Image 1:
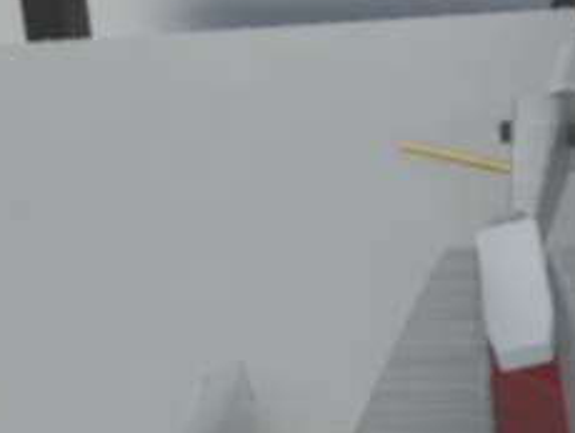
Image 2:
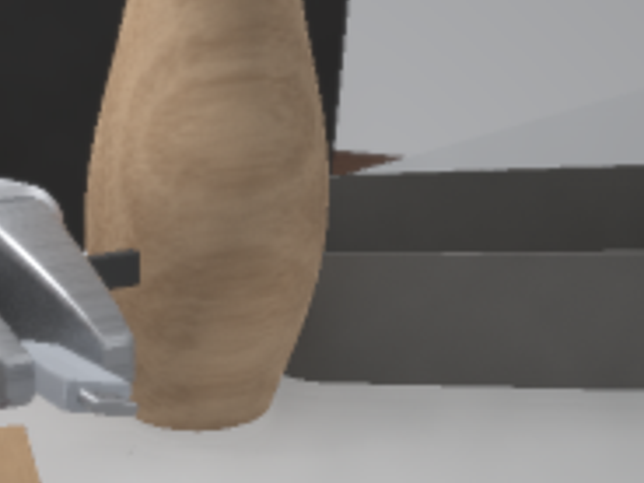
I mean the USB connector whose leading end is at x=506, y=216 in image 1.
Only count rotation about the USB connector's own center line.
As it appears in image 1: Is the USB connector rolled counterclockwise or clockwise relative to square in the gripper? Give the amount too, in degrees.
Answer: Counterclockwise, 14 degrees

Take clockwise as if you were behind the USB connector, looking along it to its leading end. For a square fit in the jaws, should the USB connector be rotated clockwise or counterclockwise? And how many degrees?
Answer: Clockwise, 14 degrees

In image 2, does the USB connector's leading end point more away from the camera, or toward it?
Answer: Toward
